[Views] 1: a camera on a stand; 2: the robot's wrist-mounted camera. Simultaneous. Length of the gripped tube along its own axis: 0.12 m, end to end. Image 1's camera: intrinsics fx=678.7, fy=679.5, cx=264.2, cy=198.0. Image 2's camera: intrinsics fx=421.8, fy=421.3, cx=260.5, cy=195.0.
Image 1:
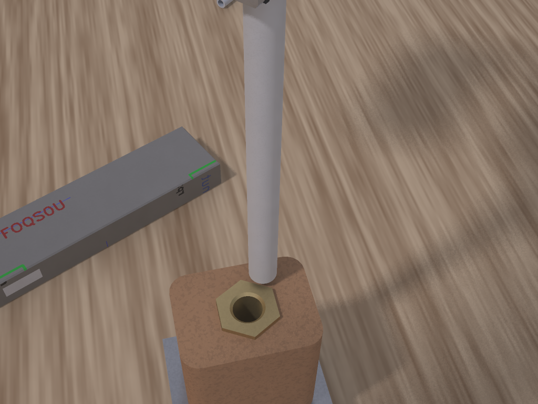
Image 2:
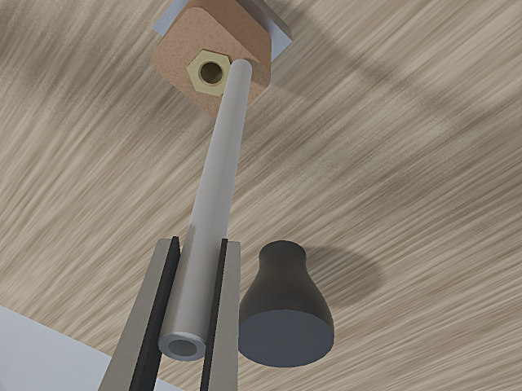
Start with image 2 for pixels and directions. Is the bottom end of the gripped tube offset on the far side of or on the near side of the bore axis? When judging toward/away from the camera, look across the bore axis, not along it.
near side
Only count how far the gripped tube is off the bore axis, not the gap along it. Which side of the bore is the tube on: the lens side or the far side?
the lens side
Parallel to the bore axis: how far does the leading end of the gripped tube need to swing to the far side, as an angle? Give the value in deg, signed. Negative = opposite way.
1
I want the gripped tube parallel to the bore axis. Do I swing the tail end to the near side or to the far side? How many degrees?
near side, 1°
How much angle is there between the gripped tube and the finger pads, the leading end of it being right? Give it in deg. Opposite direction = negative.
1
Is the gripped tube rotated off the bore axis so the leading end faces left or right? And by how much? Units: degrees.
right, 1°
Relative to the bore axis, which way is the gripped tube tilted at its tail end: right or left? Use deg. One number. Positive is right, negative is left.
-1
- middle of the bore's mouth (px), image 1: (247, 307)
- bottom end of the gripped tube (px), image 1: (262, 271)
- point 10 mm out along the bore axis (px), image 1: (247, 288)
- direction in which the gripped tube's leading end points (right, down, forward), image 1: [-0.01, 0.64, 0.77]
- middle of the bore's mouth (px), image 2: (211, 74)
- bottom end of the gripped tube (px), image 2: (241, 69)
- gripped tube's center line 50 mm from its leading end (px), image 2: (227, 134)
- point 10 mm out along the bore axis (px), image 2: (207, 84)
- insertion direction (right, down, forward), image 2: [0.03, -0.61, 0.79]
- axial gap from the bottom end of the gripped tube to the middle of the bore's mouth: 1.6 mm
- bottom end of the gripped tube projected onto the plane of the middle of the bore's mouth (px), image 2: (241, 68)
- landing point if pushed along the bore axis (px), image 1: (262, 274)
